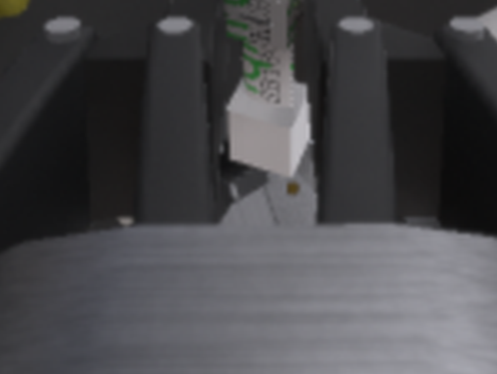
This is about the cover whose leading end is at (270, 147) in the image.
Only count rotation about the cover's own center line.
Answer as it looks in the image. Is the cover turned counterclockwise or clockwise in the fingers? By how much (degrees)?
22° clockwise
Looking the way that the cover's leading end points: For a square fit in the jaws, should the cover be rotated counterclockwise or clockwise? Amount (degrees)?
22° counterclockwise
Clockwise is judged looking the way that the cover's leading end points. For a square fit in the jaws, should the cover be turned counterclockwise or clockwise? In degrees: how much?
22° counterclockwise
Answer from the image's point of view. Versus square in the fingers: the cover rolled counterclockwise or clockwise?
Clockwise
